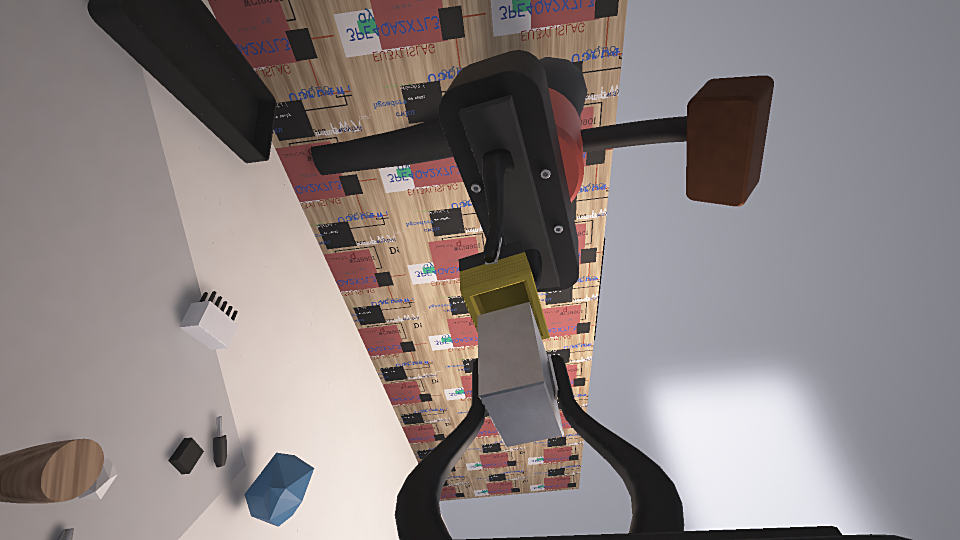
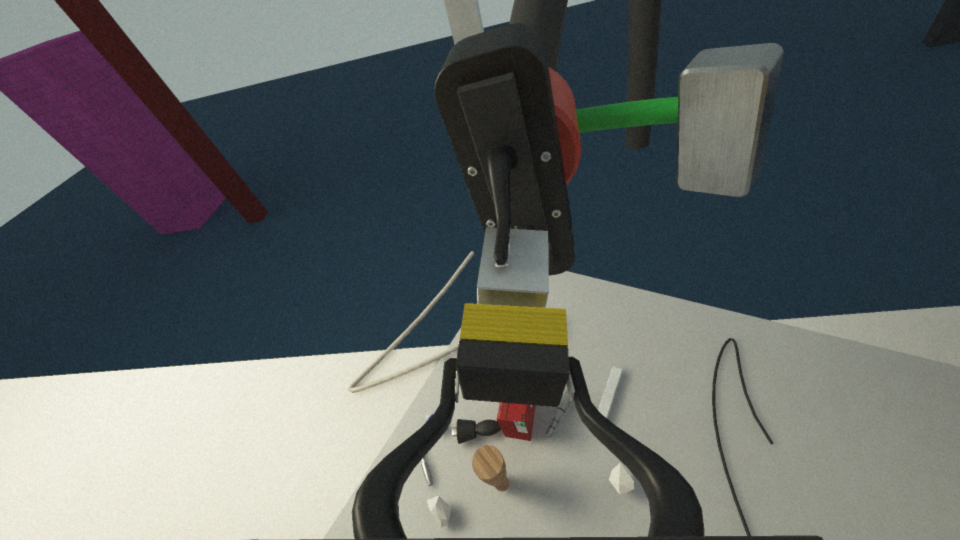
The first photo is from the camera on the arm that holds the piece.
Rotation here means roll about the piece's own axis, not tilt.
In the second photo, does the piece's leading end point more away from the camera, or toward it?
toward

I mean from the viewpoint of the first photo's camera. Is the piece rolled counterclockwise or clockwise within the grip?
counterclockwise

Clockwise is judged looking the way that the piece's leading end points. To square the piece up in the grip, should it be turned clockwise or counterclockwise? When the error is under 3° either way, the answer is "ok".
clockwise

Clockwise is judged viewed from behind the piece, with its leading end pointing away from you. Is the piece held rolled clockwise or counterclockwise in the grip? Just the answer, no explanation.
counterclockwise

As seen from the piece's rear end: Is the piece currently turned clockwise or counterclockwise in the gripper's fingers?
counterclockwise
